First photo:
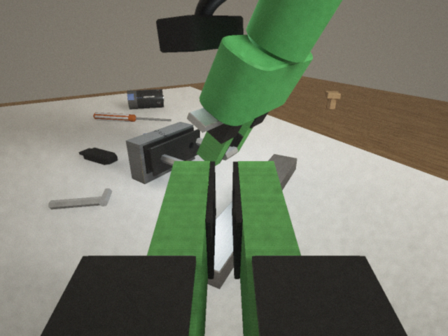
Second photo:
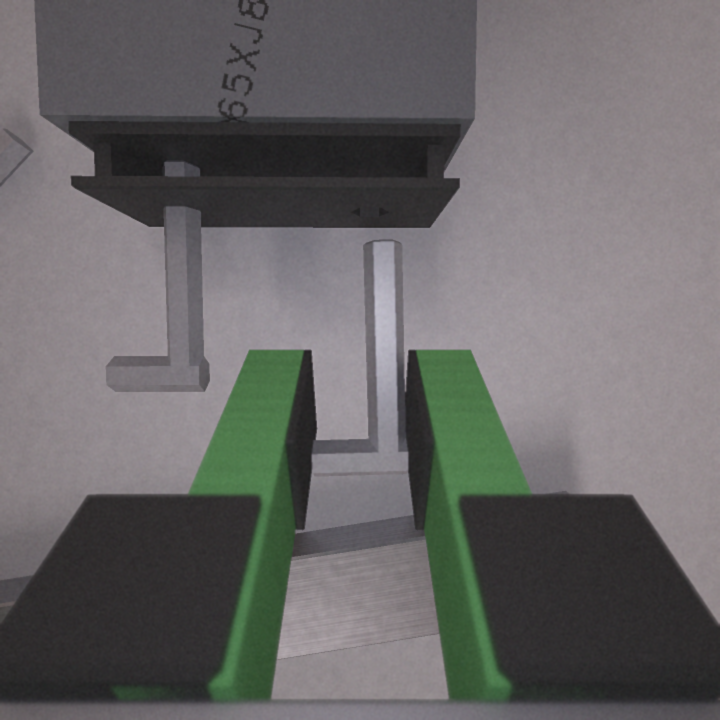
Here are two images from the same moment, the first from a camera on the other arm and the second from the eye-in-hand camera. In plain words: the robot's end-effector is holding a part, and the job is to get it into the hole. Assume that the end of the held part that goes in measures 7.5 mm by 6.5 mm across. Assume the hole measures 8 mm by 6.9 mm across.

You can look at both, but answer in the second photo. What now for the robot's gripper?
Shift the part 2 mm to the left and 6 mm further from the camera. Then guide it straight in.
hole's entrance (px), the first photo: (191, 145)
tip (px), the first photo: (197, 141)
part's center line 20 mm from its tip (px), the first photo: (213, 145)
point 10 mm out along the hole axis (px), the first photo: (198, 148)
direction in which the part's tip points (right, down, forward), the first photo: [-0.82, -0.28, 0.49]
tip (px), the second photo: (382, 242)
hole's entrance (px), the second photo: (370, 212)
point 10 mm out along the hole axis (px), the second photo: (369, 262)
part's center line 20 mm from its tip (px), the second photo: (385, 346)
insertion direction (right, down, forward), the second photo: [0.00, -1.00, -0.06]
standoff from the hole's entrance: 7 mm
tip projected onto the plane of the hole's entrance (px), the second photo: (382, 203)
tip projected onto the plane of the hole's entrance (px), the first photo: (192, 139)

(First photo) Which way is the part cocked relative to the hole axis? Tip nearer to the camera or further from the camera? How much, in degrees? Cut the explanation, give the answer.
nearer, 2°

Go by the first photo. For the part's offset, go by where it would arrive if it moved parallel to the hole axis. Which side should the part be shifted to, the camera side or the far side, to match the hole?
The far side, 1 mm.
